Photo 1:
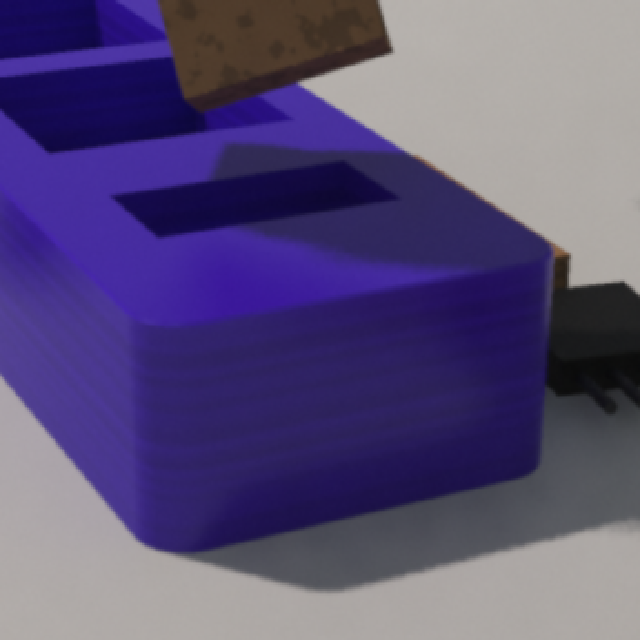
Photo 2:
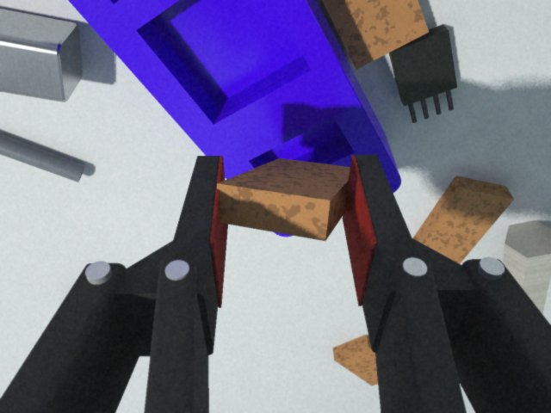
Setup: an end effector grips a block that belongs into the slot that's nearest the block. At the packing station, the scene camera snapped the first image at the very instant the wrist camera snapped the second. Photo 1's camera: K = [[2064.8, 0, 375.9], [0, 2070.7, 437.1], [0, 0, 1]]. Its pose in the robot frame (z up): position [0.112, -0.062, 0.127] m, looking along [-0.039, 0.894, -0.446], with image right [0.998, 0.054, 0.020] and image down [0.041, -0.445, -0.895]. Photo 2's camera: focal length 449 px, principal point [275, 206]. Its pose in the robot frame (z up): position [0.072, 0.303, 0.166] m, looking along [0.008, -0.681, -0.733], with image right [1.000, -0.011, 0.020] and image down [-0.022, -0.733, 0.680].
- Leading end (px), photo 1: [290, 75]
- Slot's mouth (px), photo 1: [255, 197]
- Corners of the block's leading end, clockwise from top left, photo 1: [184, 99], [384, 36], [393, 52], [200, 113]
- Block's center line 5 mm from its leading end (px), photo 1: [280, 40]
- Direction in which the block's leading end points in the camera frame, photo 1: [0.27, 0.96, -0.07]
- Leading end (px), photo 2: [317, 177]
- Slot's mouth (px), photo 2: [301, 156]
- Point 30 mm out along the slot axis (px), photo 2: [306, 212]
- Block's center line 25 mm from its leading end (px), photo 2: [298, 190]
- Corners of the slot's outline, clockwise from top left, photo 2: [248, 161], [333, 117], [354, 152], [272, 191]
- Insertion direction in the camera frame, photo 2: [-0.02, -0.68, 0.73]
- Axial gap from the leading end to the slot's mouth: 16.1 mm
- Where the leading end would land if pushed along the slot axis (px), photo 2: [313, 149]
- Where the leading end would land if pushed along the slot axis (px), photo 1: [290, 190]

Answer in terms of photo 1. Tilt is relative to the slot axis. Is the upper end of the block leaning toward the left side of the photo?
Yes

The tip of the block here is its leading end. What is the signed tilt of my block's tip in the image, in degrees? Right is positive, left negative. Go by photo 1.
15°

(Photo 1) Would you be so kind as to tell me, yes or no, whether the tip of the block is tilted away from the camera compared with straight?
No

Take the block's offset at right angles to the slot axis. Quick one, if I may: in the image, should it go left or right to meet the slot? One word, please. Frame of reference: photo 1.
left

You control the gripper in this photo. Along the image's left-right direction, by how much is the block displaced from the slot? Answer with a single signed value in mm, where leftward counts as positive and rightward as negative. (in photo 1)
-4.7 mm

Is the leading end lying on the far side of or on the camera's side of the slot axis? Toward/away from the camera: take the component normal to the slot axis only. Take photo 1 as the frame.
Far side

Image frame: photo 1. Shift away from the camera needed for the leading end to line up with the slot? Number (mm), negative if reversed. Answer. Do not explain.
-2.8

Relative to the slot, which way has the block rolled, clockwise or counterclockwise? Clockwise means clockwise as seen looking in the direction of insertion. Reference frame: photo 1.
Clockwise
